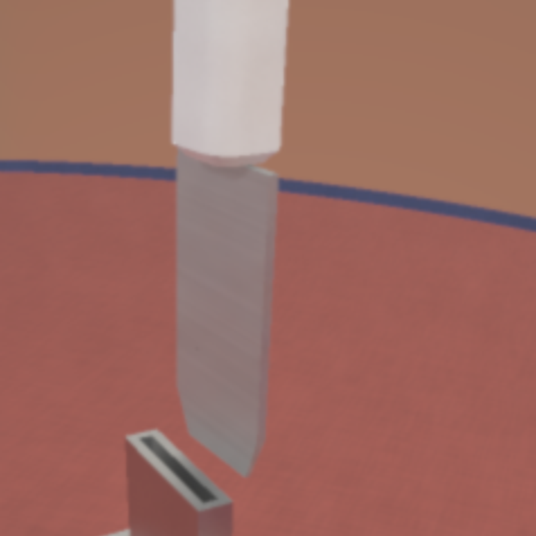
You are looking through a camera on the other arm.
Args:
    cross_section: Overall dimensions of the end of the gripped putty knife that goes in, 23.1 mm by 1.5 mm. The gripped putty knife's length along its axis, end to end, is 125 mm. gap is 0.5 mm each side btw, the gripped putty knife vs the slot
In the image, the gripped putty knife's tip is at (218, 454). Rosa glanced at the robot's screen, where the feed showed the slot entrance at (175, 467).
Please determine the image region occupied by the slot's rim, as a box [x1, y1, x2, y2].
[137, 435, 218, 503]

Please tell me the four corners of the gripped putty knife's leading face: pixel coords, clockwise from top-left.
(189, 434), (192, 432), (249, 476), (245, 478)

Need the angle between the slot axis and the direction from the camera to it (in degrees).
61

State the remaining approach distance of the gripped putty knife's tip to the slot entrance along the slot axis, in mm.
0 mm

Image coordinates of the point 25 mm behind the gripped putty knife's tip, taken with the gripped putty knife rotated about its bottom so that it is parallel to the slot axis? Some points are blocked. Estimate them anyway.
(221, 311)

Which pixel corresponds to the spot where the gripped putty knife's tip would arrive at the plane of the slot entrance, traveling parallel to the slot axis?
(218, 457)

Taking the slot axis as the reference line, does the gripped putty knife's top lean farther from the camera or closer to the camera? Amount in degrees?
3 deg closer

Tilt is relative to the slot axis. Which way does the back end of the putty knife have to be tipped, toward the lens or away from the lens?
Away from the lens

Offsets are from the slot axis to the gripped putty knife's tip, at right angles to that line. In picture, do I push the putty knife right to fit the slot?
No

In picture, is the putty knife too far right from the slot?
Yes

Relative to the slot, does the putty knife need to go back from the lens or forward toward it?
Forward toward the lens, 3 mm.

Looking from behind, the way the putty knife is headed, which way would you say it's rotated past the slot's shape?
Counterclockwise.

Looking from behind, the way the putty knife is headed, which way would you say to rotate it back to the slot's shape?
Clockwise.
